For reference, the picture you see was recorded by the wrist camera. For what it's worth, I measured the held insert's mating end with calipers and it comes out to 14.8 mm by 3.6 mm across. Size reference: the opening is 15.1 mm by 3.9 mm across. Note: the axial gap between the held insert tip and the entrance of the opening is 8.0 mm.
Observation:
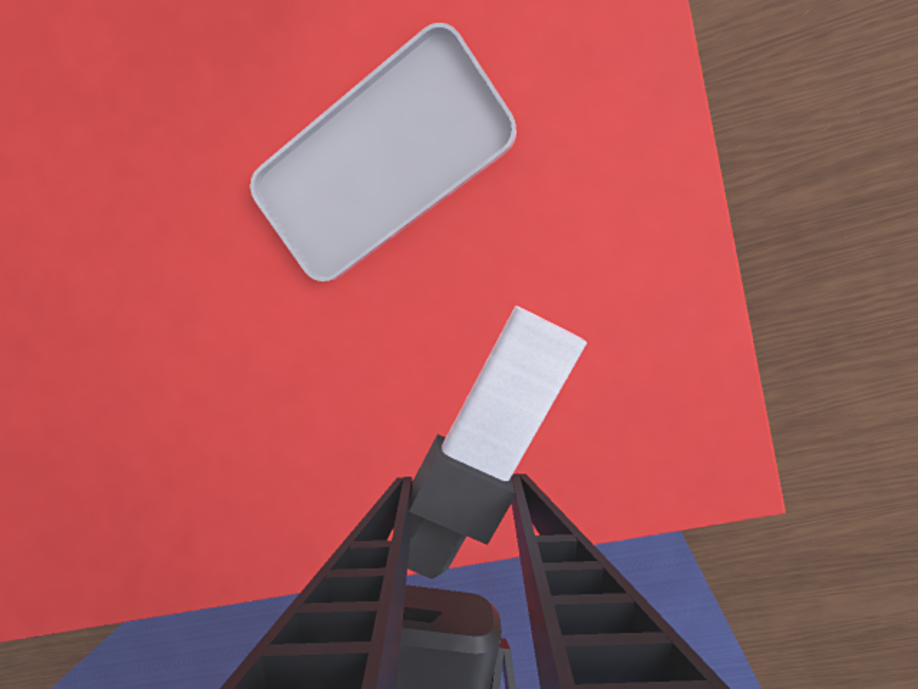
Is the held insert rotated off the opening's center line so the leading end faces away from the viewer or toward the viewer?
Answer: Toward
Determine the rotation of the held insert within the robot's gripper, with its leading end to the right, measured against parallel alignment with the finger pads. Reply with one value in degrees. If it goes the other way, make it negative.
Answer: -28
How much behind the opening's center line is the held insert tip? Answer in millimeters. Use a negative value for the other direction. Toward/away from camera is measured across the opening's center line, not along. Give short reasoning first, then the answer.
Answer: Leading end at (417, 569), opening at (410, 614)
Gap along the axis ≈ 8.0 mm
Pushed straight in, it lands at (412, 596)
Its miss has a component of 17.9 px away from the viewer
Scale that way ≈ 3.12 px/mm
Offset = 17.9 / 3.12 = 5.7 mm
Answer: 5.7
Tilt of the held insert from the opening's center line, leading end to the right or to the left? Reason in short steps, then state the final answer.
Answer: Leading end at (417, 569)
50 mm back along its center line: (513, 393)
If it were straight, that would be at (448, 377)
The difference has a component of 67.6 px to the right
At about 4.52 px/mm, that's 67.6 / 4.52 = 15.0 mm
Its rear end leans asin(15.0 / 50) = 17° that way, so its leading end points to the left
Answer: Left
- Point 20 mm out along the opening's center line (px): (422, 542)
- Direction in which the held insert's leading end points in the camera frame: [-0.45, 0.87, 0.19]
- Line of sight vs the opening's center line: 47°
